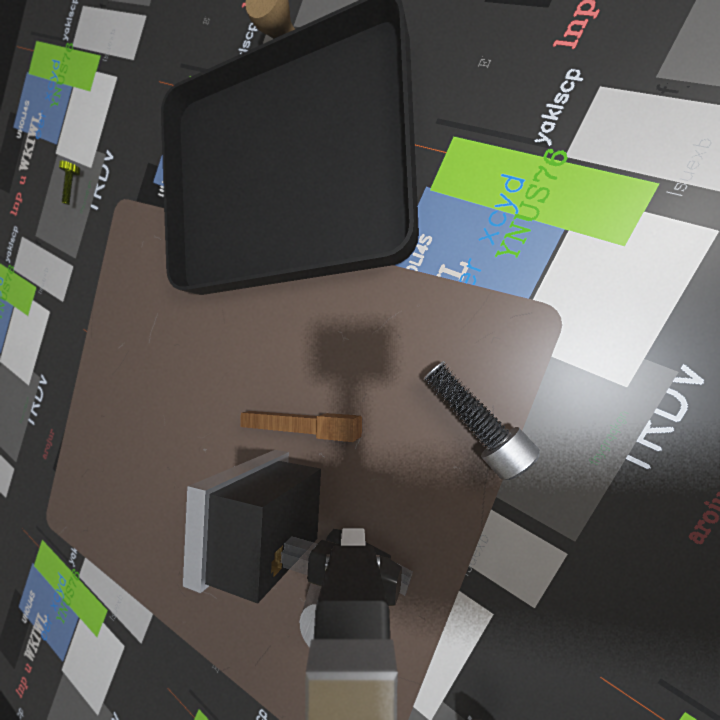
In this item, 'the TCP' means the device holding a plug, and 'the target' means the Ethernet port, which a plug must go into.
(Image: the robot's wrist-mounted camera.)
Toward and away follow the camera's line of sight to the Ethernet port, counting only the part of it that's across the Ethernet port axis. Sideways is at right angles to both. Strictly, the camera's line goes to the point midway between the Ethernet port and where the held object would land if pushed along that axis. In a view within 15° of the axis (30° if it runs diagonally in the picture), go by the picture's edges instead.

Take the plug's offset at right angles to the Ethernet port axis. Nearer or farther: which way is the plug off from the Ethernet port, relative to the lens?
Nearer

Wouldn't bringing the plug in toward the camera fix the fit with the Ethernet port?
No

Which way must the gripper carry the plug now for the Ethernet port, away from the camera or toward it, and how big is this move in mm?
Away from the camera, 11 mm.

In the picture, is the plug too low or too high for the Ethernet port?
It's too high in the picture.
